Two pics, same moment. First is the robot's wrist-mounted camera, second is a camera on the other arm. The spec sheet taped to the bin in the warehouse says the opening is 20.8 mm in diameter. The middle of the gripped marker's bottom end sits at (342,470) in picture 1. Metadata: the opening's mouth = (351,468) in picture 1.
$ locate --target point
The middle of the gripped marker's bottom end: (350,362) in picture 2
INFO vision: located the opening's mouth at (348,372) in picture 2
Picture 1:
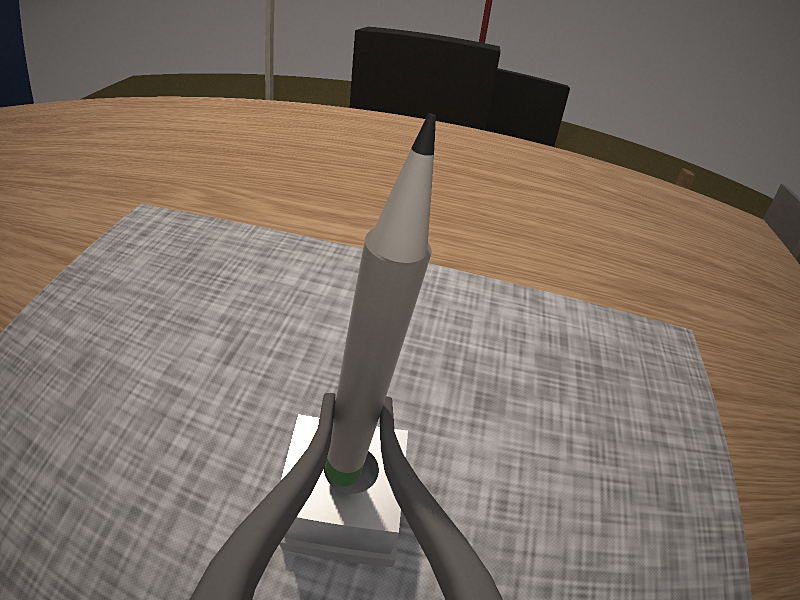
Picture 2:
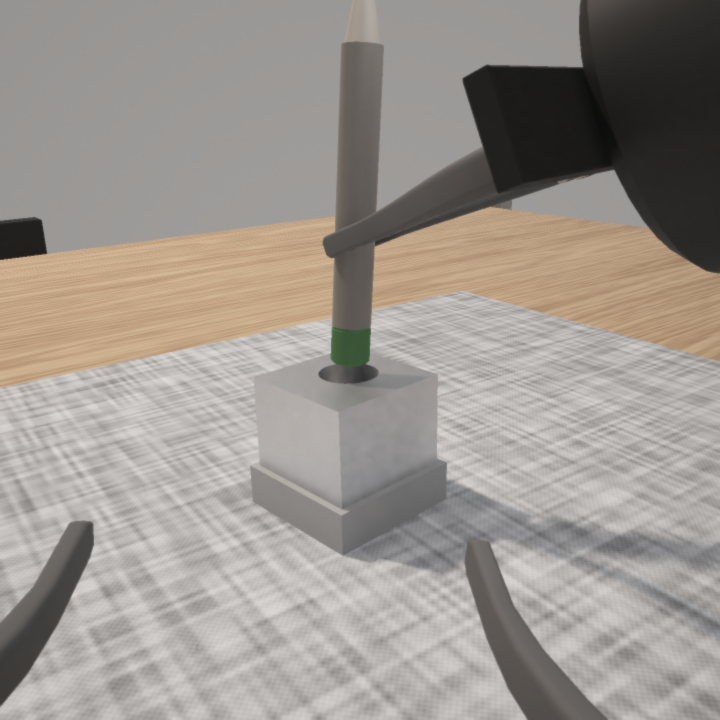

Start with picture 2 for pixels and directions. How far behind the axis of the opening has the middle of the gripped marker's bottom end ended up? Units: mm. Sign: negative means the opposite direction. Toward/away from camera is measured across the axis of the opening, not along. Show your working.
Picture 2: lower end at (350,362), opening at (348,372)
Picture 1: lower end at (342,470), opening at (351,468)
Let g be the gap along the axis, d the offset away from picture 2's camera, and s the offset to the right in picture 2
s ≈ 0.6 mm
In picture 2 it looks 3.6 mm out along the axis: 0.94 g + 0.34 d = 3.6
In picture 1 it looks -3.1 mm across the axis (right is positive): 0.75 d + 0.66 s = -3.1
Solving: g = 5.5 mm, d = -4.7 mm
Answer: -4.7
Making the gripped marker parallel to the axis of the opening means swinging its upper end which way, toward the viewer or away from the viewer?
toward
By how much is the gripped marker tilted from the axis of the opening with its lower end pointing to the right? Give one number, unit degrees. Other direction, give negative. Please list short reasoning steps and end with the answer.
Lower end at (350,362)
50 mm back along its center line: (356,210)
If it were straight, that would be at (345,211)
The difference has a component of 10.5 px to the right
At about 3.17 px/mm, that's 10.5 / 3.17 = 3.3 mm
Its upper end leans asin(3.3 / 50) = 4° that way, so its lower end points to the left
Answer: -4
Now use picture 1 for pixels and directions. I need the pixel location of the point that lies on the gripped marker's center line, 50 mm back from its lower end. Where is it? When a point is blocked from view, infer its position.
(361,393)
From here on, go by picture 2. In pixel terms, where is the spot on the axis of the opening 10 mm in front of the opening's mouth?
(347,345)
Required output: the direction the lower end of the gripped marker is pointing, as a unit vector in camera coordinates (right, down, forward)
[-0.04, 0.97, 0.25]
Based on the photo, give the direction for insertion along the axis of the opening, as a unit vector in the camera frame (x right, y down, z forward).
[0.02, 0.94, 0.33]
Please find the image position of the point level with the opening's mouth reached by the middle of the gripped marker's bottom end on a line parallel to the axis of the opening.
(350,377)
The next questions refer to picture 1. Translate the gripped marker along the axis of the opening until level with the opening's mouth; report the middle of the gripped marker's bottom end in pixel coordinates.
(342,476)
